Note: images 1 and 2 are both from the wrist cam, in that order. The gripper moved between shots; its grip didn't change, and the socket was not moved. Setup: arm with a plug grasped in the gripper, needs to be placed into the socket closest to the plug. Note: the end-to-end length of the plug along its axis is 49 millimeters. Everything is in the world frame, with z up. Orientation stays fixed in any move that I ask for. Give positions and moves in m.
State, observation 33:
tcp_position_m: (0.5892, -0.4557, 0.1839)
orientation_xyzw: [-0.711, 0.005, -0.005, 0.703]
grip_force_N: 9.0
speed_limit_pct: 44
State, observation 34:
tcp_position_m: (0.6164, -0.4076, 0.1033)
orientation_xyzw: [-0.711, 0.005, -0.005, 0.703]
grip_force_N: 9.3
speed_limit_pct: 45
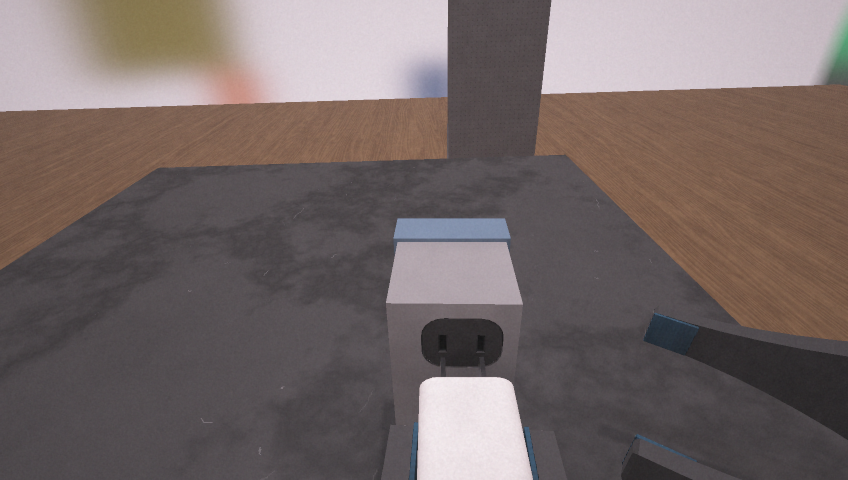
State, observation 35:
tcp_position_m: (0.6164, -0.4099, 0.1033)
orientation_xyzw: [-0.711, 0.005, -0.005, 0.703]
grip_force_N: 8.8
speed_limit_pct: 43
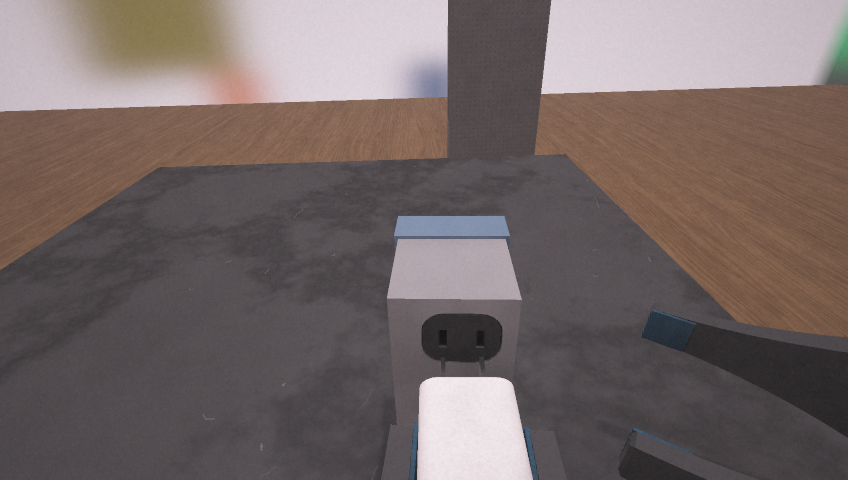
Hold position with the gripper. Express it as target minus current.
(0.0000, 0.0000, 0.0000)

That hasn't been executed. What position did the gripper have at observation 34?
(0.6164, -0.4076, 0.1033)
